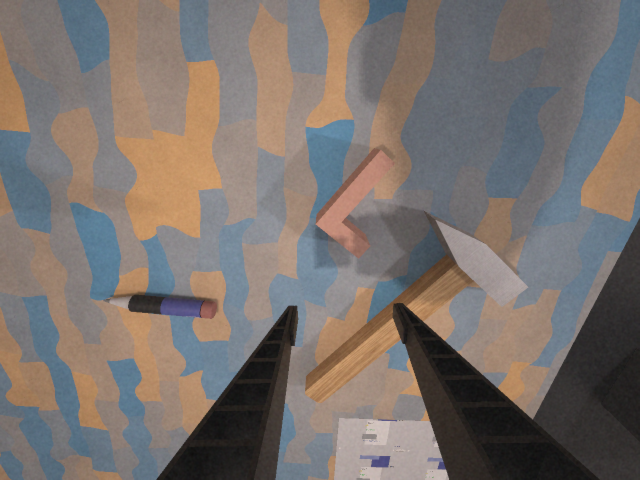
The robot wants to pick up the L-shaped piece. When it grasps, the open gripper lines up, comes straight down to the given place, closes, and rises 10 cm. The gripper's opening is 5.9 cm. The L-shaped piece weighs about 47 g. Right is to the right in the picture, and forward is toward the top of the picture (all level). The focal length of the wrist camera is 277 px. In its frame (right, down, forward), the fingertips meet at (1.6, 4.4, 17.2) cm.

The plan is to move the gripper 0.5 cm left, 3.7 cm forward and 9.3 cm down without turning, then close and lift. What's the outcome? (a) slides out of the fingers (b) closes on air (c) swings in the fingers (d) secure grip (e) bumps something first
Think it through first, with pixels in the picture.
Open fingertips: (300, 214) and (366, 212)
Their height above the table: 1.4 cm
Way in: clear.
The fingers overlap it by 1.6 cm from their tips.
Width at the pads: 2.8 cm
Once gripped, the pads press on it about 20° from head-on.
Weight: about 47 g
Center of mass: (350, 205), 1.8 cm horizontally from the middle of where it's gripped
The pads can hold that.
Answer: d

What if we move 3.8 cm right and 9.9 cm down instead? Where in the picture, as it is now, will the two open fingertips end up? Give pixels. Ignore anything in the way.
(346, 250) and (408, 248)

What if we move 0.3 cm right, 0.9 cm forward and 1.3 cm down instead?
(304, 288) and (394, 285)

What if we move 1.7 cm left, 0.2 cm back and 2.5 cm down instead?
(277, 293) and (360, 291)

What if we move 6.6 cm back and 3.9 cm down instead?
(304, 350) and (374, 348)

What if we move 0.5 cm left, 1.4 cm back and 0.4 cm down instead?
(291, 326) and (381, 324)

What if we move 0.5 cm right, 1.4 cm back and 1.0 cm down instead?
(307, 320) and (394, 317)

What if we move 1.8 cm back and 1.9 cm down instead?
(300, 317) and (384, 315)

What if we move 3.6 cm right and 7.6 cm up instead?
(376, 438) and (540, 436)
